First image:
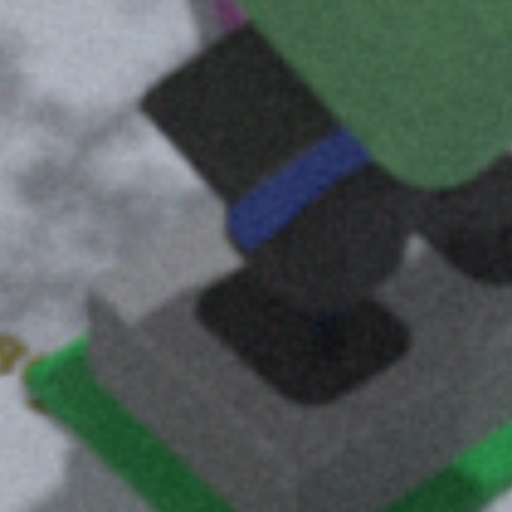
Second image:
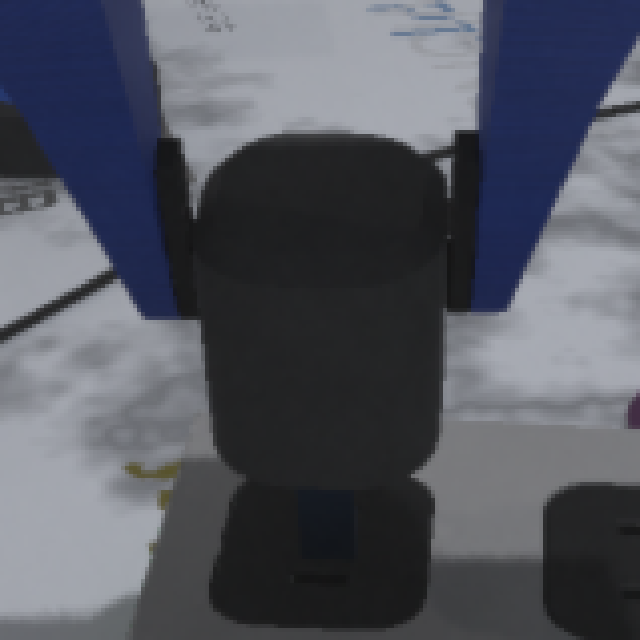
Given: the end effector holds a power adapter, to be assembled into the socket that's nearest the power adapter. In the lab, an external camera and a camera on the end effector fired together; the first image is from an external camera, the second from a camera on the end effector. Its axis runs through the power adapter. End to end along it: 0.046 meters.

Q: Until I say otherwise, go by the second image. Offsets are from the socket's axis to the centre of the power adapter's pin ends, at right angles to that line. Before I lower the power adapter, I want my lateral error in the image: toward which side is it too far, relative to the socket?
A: The right.

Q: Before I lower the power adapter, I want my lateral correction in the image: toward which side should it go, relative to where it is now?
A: The left.

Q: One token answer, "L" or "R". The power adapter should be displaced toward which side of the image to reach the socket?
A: L

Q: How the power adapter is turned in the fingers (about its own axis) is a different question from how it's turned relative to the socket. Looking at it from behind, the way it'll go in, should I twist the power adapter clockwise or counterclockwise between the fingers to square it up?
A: counterclockwise

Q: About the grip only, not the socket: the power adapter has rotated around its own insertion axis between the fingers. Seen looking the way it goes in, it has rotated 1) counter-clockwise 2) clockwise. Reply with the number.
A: 2

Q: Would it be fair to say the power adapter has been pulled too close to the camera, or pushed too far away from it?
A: pushed

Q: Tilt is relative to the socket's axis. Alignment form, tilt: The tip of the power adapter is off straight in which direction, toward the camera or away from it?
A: The tip is off straight by 9.8° away from the camera.

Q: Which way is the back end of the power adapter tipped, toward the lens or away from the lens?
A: Toward the lens
